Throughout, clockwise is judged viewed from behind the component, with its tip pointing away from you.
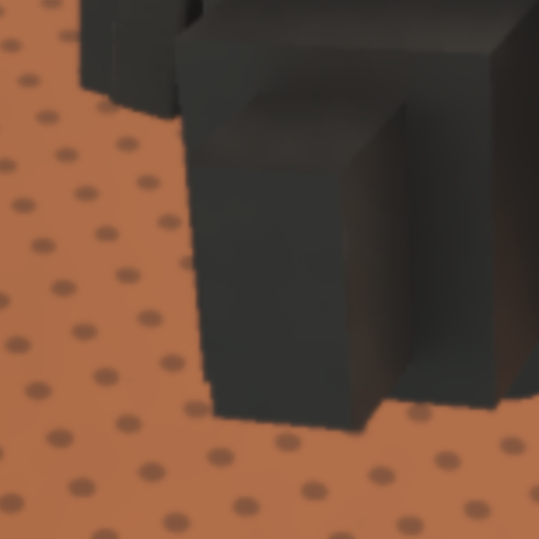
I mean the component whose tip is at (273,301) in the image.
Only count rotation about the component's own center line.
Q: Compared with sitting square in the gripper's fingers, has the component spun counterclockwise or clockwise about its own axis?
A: Clockwise
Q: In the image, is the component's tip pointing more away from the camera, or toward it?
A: Toward
